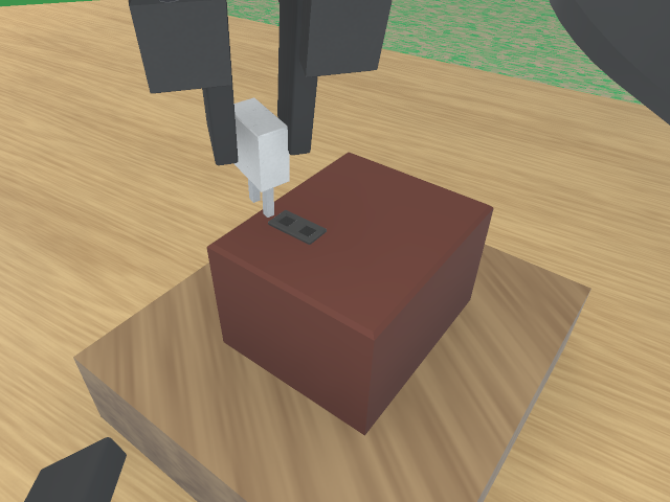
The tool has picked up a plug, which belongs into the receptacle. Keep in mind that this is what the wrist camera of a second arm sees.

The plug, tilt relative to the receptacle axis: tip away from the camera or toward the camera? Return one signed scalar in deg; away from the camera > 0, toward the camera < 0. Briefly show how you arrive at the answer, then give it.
Tip at (261, 206)
30 mm back along its center line: (256, 118)
If it were straight, that would be at (253, 112)
The difference has a component of 5.2 px toward the camera
At about 1.7 px/mm, that's 5.2 / 1.7 = 3.1 mm
Its top leans asin(3.1 / 30) = 6° that way, so its tip points away from the camera
Answer: 6

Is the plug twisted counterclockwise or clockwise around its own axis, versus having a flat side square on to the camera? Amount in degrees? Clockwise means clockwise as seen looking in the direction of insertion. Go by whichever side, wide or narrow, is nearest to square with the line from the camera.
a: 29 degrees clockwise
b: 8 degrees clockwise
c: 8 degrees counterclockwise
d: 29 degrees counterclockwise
d

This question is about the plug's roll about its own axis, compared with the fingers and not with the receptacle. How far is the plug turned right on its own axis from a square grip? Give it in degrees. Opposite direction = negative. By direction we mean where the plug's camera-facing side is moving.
20

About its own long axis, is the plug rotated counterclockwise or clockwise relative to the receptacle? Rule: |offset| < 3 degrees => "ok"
clockwise

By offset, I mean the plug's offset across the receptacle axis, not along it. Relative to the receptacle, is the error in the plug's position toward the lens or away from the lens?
Away from the lens

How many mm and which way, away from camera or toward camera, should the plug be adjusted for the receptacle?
4.6 mm toward the camera.

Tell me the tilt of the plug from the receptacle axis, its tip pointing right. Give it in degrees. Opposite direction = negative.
-1

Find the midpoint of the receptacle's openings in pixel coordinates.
(297, 224)

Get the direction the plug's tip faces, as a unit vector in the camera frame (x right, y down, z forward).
[-0.05, 0.70, 0.71]

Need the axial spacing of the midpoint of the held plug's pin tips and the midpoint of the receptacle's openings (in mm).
4.0 mm

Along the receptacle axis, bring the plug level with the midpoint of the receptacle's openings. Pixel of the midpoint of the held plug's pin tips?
(262, 217)

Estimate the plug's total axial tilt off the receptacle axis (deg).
6 degrees
